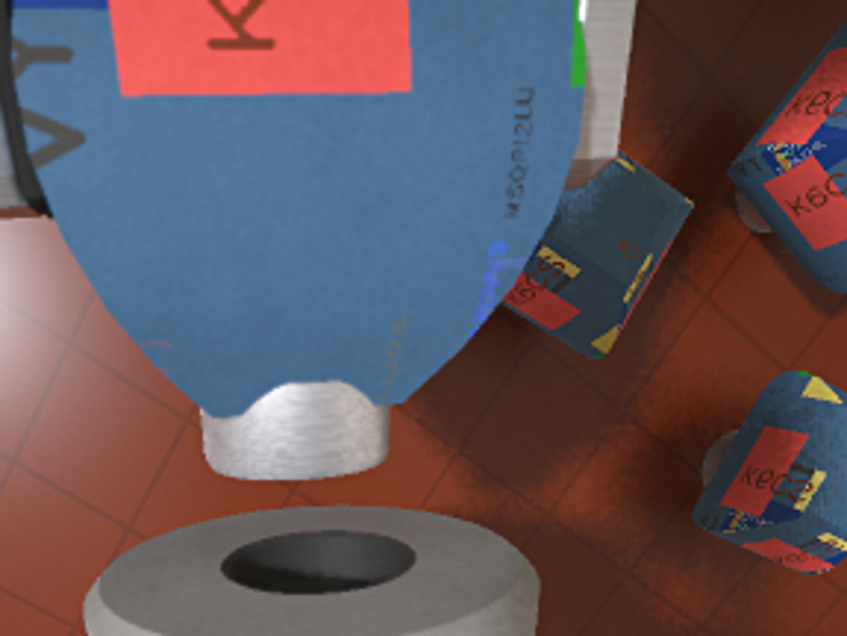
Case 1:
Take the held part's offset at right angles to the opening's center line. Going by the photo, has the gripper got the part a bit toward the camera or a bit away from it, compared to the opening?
A bit away from the camera, 2.7 mm.

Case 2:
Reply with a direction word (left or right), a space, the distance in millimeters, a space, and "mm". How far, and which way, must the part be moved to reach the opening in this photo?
right 1.8 mm
